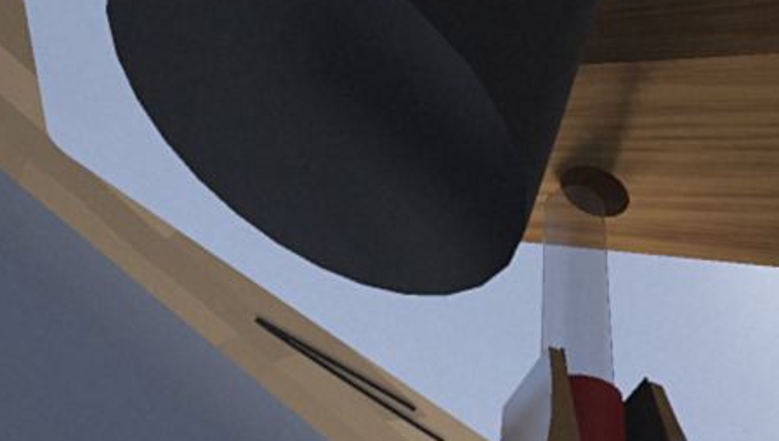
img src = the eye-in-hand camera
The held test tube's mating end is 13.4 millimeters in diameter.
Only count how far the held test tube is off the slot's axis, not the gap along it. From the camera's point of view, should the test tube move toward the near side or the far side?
Toward the near side.
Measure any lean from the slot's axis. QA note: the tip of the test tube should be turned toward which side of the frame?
Right
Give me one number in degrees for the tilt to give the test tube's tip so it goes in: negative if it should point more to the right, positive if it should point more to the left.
-19°
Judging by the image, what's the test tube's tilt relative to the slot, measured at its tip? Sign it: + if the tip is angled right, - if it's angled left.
-19°
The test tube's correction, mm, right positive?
3.1 mm
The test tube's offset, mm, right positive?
-3.1 mm
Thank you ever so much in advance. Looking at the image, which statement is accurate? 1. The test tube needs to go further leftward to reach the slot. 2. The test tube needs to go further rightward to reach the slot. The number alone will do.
2
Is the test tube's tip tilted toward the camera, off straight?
No.
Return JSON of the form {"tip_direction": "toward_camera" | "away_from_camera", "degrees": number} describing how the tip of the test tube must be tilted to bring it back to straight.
{"tip_direction": "toward_camera", "degrees": 5}
